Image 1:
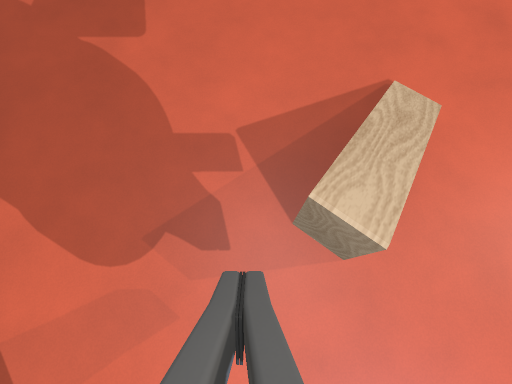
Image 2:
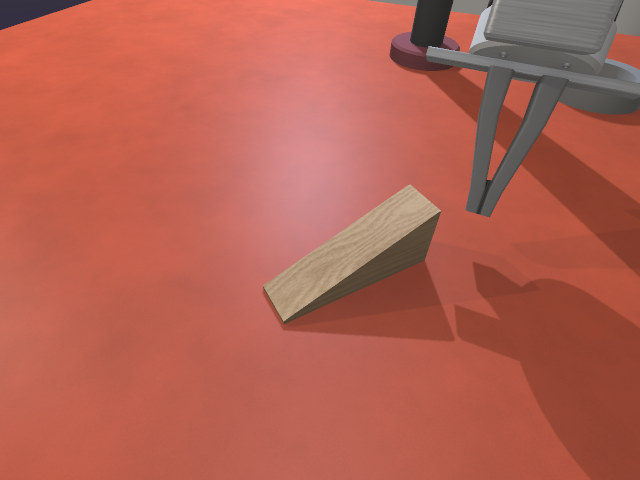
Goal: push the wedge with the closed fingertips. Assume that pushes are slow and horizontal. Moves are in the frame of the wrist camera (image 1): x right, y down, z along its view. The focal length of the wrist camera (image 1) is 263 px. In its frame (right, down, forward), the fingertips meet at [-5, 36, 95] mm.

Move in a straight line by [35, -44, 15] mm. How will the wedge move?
It slides, and turns clockwise by about 10° (seen from above).
